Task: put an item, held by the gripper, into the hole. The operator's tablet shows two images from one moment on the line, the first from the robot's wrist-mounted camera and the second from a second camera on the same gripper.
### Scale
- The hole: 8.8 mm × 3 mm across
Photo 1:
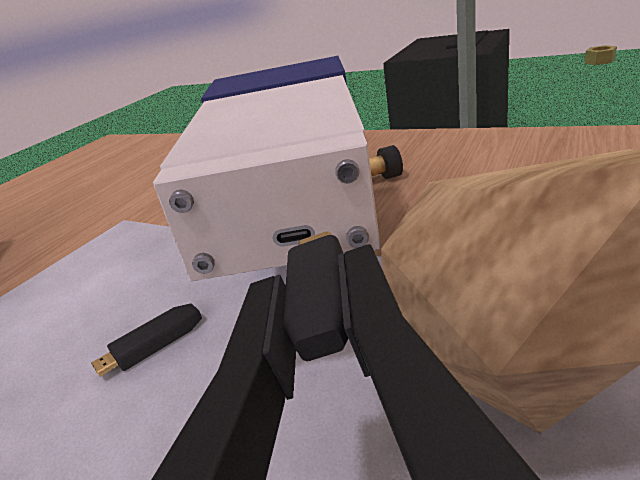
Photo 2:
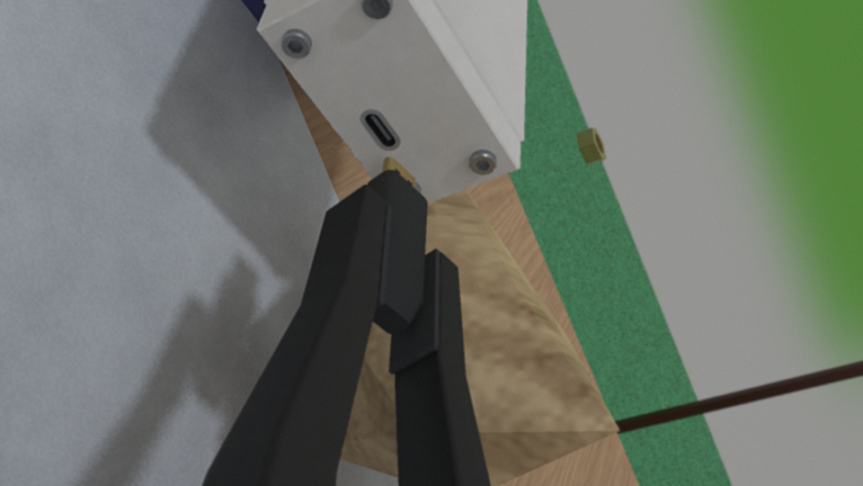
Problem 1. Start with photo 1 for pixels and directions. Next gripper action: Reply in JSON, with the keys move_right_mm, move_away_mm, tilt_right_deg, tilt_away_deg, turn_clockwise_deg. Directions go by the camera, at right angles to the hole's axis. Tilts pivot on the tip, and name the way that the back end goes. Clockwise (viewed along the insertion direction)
{"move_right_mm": -5.2, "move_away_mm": 3.0, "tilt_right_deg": 1, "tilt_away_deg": 4, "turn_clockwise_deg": 10}

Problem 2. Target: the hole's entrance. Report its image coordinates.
[293, 235]

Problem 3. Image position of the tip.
[315, 239]

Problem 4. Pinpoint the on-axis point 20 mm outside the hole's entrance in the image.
[293, 280]

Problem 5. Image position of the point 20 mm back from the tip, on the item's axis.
[317, 283]

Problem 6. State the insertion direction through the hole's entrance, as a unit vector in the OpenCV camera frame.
[-0.04, -0.50, 0.86]

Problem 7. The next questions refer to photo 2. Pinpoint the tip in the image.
[399, 170]

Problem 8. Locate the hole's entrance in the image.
[380, 130]

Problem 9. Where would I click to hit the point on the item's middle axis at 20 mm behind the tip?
[393, 238]

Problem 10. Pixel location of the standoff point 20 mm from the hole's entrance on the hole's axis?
[366, 196]

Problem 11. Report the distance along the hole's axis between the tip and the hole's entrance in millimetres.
7 mm

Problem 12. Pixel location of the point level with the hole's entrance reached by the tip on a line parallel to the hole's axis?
[404, 146]

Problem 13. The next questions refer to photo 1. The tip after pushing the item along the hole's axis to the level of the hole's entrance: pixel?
[314, 224]

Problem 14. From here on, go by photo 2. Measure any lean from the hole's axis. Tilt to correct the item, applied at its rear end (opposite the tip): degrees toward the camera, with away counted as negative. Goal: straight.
-2°
